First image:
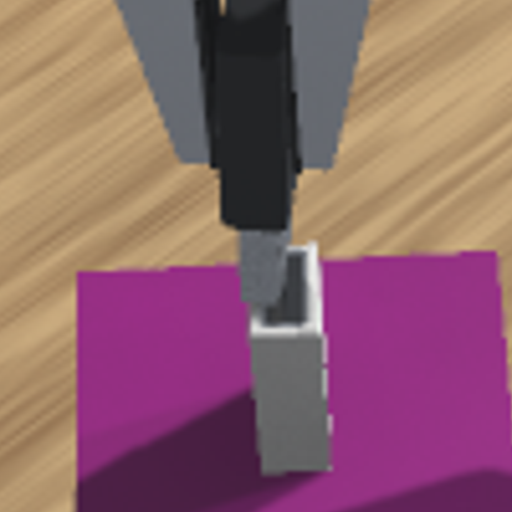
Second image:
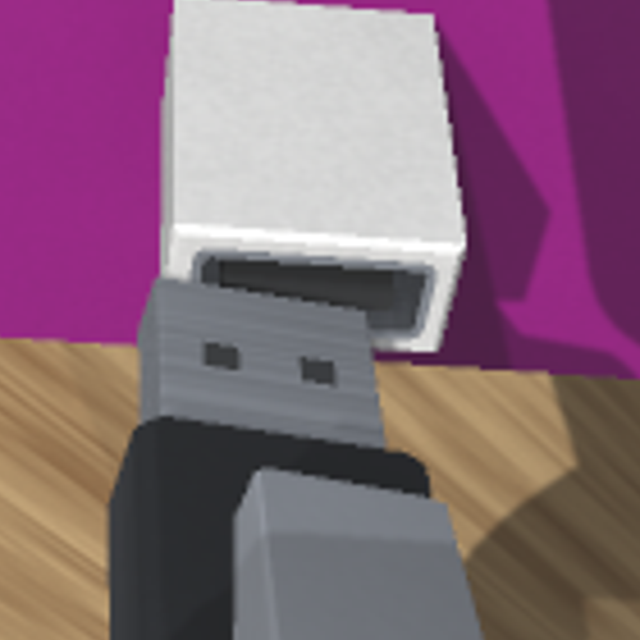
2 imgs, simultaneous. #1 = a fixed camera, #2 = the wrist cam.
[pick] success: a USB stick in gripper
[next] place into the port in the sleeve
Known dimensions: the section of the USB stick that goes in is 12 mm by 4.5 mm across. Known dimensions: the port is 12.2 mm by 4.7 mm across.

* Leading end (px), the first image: [266, 269]
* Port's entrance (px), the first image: [283, 288]
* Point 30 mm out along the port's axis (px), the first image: [265, 72]
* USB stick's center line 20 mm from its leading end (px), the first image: [260, 132]
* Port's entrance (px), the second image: [310, 295]
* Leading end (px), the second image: [251, 320]
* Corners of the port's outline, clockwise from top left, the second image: [203, 255], [428, 271], [412, 333], [194, 318]
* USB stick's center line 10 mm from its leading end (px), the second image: [263, 452]
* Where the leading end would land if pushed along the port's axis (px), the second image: [251, 315]
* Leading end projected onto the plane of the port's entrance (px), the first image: [266, 272]
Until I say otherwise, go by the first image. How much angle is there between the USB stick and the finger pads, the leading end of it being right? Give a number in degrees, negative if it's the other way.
-2
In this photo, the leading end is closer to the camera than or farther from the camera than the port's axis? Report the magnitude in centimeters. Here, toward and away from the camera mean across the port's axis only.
0.31 cm farther
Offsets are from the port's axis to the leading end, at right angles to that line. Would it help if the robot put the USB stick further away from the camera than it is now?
No
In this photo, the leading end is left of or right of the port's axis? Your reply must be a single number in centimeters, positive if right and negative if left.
-0.18
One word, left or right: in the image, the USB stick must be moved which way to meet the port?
right
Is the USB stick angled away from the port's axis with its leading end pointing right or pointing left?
Left
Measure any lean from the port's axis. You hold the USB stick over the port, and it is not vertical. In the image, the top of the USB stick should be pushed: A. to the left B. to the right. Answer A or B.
A
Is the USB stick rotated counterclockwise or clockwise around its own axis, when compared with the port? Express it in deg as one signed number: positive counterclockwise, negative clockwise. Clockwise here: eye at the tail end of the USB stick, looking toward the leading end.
-9
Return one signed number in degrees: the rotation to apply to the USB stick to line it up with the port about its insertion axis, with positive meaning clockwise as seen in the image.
-9
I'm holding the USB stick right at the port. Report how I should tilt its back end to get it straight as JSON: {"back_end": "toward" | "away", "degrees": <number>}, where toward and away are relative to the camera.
{"back_end": "away", "degrees": 2}
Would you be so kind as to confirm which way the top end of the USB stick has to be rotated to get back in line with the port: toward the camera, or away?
Away
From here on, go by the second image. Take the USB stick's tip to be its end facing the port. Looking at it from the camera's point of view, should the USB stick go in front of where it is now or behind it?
front
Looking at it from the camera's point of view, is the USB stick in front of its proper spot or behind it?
behind
